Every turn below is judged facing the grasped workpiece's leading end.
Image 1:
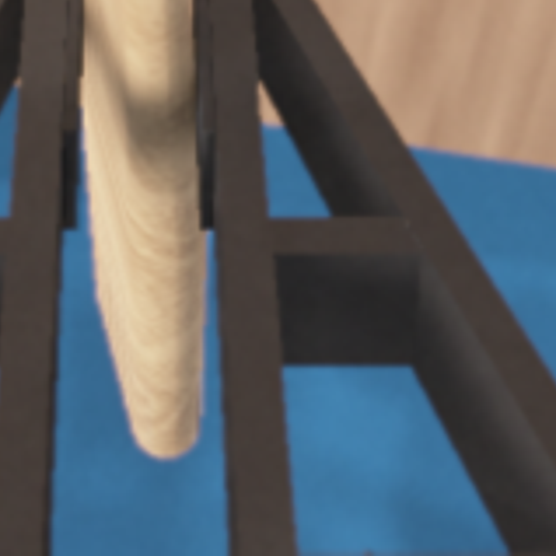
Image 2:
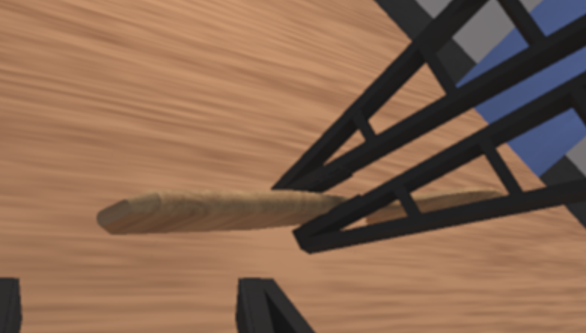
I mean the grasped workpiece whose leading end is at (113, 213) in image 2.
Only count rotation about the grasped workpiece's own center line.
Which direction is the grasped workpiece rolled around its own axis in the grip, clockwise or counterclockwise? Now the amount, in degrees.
15 degrees clockwise
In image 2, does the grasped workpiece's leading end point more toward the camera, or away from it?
toward
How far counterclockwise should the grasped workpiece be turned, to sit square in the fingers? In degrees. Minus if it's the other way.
15
